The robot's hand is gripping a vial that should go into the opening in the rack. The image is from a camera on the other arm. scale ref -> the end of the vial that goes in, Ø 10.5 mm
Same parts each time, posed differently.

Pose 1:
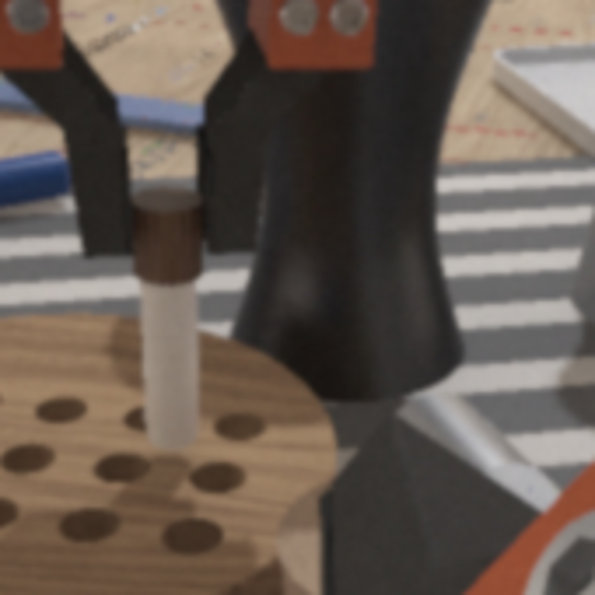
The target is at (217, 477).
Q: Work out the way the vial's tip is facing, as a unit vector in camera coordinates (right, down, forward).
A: [-0.04, 0.84, 0.54]

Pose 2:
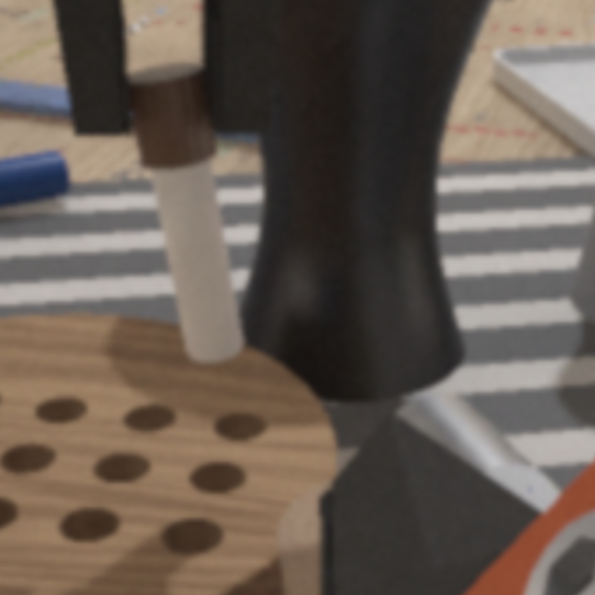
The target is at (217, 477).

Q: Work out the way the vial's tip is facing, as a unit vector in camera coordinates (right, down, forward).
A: [0.13, 0.85, 0.51]

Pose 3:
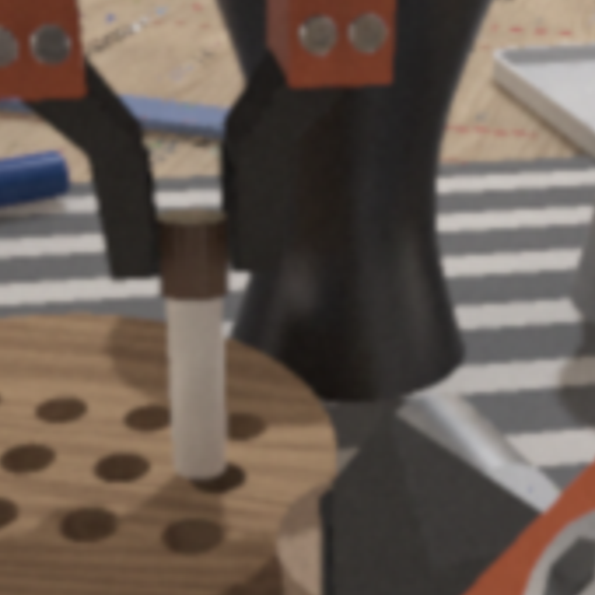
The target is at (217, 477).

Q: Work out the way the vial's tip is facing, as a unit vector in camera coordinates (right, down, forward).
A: [-0.01, 0.91, 0.41]

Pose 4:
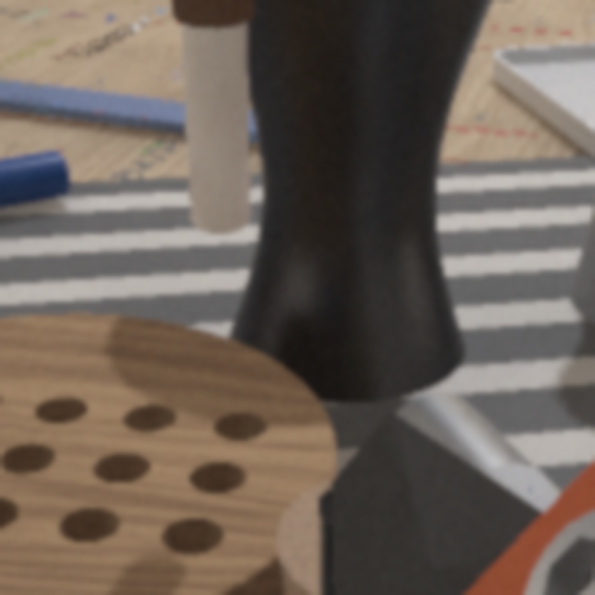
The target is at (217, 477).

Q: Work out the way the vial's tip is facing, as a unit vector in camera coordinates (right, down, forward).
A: [-0.02, 0.77, 0.64]

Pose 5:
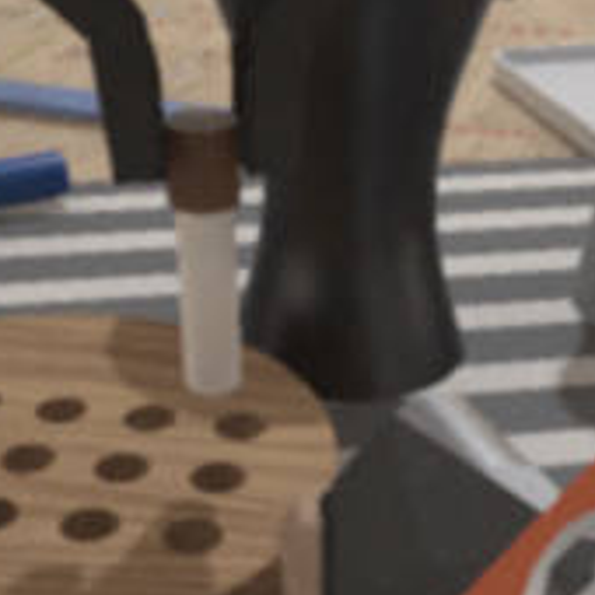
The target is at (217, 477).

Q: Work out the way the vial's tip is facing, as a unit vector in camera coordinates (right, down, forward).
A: [0.00, 0.83, 0.55]
